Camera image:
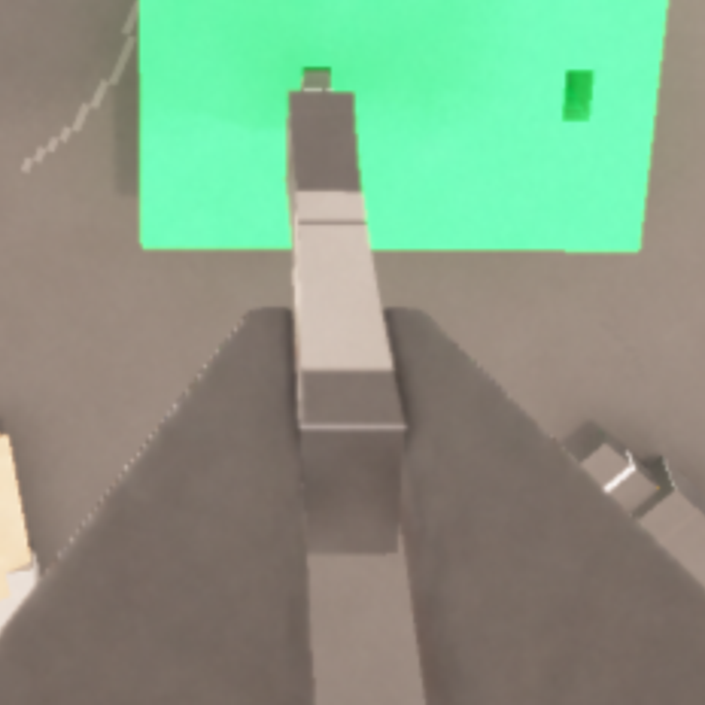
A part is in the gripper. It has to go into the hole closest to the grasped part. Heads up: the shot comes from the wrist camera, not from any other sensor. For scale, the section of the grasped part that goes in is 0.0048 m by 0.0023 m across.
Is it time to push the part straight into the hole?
Yes. It's lined up and straight, so guide it straight in.

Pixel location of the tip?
[315, 95]

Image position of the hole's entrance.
[315, 92]

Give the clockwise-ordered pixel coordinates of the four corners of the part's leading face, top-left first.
[303, 70], [329, 70], [328, 120], [301, 119]

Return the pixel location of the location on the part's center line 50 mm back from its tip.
[347, 452]

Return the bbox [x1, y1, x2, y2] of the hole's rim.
[300, 66, 331, 118]

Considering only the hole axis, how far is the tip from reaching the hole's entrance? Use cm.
0.07 cm

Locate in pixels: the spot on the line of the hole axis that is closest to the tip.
[316, 95]

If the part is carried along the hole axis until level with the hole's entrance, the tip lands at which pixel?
[315, 91]
